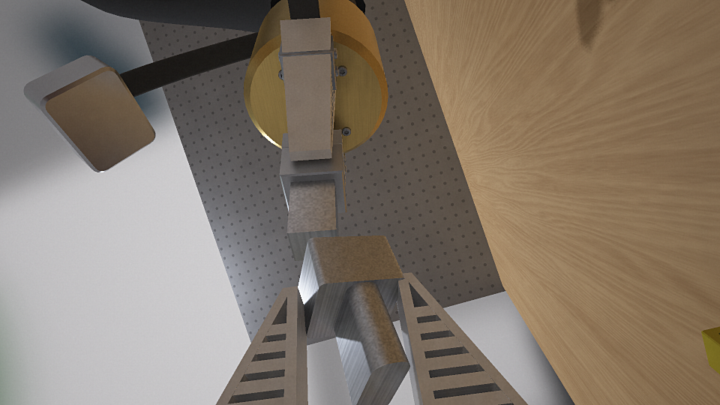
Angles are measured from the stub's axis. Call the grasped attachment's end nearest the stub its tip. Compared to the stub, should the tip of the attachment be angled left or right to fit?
Right.
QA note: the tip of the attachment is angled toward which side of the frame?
Left
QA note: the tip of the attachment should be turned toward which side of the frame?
Right
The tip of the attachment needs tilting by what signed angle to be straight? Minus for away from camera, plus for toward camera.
+7°
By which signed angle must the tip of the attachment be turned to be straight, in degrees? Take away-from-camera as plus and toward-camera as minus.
-7°
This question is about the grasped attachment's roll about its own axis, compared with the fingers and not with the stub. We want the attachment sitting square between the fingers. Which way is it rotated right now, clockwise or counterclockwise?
Right now it's rotated clockwise, by 18°.
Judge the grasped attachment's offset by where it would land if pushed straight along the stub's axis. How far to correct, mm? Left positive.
9 mm
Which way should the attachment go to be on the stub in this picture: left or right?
left
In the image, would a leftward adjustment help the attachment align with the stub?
Yes
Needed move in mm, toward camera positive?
-4 mm
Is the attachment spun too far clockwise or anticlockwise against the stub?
clockwise
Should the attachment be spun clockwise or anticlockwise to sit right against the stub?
anticlockwise
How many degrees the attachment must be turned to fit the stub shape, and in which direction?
17° counterclockwise
